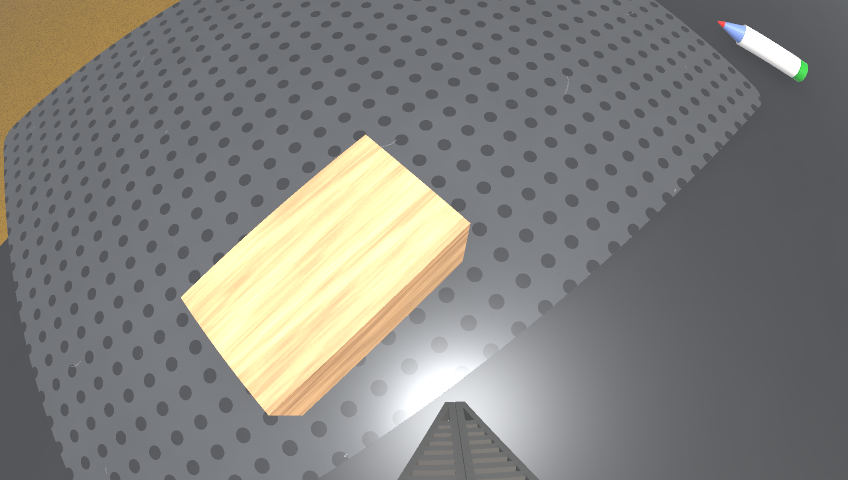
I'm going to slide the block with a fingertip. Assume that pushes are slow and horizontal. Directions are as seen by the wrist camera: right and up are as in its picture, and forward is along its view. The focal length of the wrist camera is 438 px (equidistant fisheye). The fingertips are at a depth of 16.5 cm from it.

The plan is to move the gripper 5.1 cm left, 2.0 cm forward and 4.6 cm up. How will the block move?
It slides along with almost no turn.

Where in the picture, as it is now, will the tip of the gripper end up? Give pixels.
(334, 285)
